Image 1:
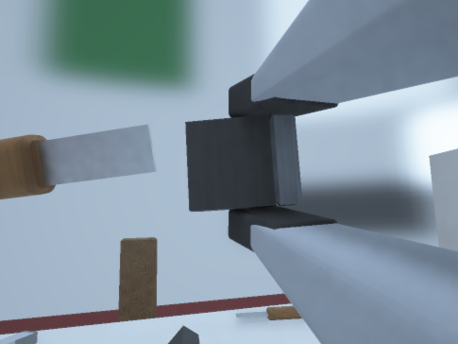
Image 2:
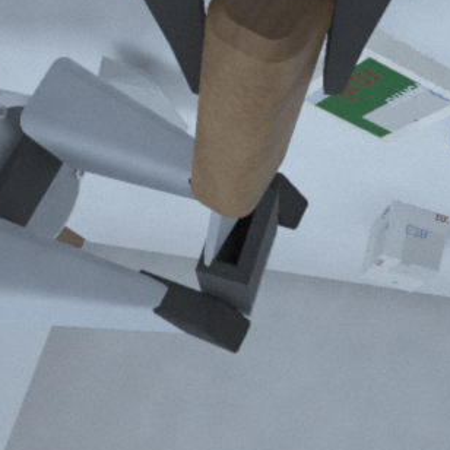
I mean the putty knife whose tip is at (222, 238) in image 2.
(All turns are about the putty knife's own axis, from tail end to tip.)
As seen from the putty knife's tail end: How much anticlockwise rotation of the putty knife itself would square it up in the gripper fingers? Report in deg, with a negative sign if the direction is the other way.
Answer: 29
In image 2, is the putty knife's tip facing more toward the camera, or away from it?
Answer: away
